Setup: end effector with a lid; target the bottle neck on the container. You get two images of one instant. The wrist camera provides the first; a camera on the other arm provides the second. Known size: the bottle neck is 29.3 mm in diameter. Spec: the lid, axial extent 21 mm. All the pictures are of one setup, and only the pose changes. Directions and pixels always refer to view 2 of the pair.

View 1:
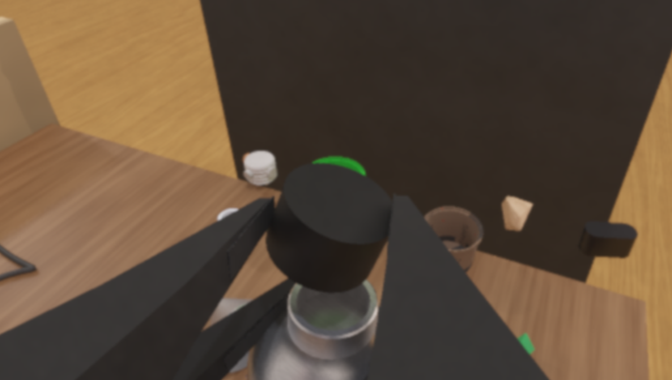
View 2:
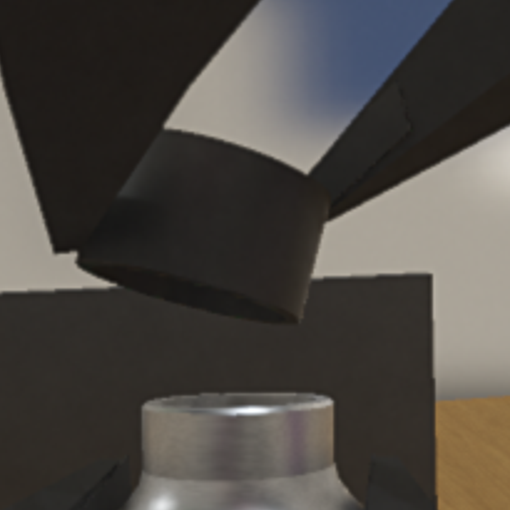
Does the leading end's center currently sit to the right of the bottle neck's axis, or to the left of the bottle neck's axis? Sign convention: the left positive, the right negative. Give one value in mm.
7.3
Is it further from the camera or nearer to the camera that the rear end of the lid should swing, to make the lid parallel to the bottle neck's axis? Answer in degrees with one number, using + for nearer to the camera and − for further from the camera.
6
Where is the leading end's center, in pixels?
[190, 295]

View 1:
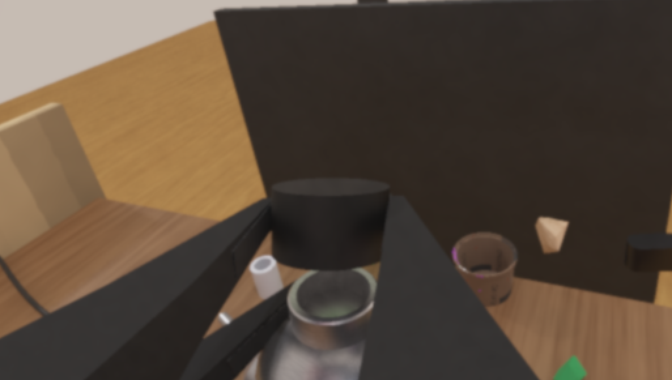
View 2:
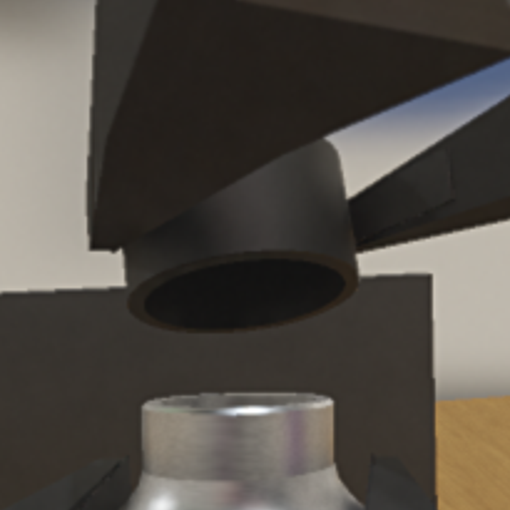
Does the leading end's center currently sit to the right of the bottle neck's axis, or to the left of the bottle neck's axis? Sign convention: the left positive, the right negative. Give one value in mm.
-1.4
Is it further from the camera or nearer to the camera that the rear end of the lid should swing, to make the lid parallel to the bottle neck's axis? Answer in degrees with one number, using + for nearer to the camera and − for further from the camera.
18
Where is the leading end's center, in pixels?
[246, 297]
